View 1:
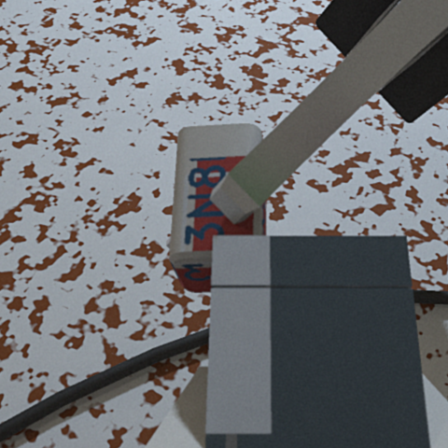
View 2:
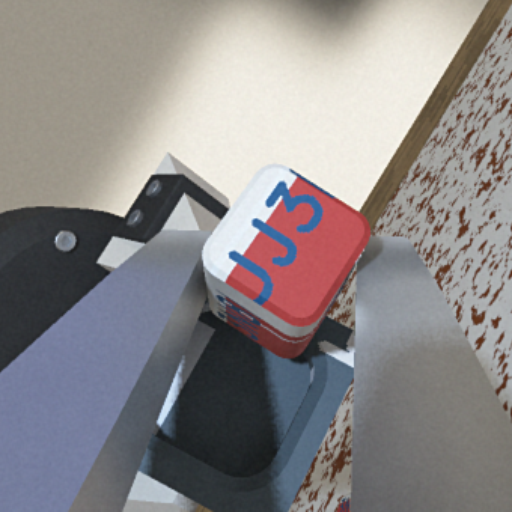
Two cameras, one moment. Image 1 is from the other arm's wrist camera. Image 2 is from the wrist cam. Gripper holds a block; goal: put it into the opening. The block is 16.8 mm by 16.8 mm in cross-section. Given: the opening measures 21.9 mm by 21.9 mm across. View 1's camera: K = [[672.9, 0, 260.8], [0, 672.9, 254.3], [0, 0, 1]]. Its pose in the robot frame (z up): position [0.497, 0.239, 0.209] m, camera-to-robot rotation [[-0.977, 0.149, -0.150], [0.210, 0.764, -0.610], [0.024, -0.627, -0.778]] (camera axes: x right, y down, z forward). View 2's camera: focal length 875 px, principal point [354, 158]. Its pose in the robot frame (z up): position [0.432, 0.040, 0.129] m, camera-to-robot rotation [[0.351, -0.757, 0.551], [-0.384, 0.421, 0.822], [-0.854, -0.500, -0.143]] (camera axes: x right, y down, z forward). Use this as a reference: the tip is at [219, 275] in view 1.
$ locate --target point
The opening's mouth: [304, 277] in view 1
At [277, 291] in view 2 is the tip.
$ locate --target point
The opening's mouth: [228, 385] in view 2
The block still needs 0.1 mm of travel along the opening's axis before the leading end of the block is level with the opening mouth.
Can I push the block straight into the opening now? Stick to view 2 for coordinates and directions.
No. Twist the block 5.1° anticlockwise, as seen from its rear end. Move the block 6.8 mm to the left and 14.3 mm toward the bottom of the picture. Then guide it straight in.
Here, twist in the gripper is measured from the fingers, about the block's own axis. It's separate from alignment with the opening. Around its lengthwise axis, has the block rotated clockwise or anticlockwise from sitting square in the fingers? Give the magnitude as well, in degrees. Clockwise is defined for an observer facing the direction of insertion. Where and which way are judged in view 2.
30.0° clockwise
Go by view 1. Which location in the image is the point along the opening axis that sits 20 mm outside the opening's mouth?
[301, 186]
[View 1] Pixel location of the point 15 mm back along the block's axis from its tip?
[221, 206]
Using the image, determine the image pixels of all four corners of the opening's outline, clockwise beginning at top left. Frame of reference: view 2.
[201, 286], [327, 354], [257, 491], [124, 419]
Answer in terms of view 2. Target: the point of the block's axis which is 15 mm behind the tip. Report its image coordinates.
[282, 268]
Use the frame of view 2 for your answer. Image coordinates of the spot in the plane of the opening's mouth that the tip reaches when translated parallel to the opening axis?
[277, 291]
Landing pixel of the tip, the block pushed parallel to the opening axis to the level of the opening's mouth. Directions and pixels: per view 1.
[219, 276]
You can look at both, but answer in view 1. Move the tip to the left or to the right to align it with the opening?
Right
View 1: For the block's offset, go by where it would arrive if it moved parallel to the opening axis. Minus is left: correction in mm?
15.8 mm
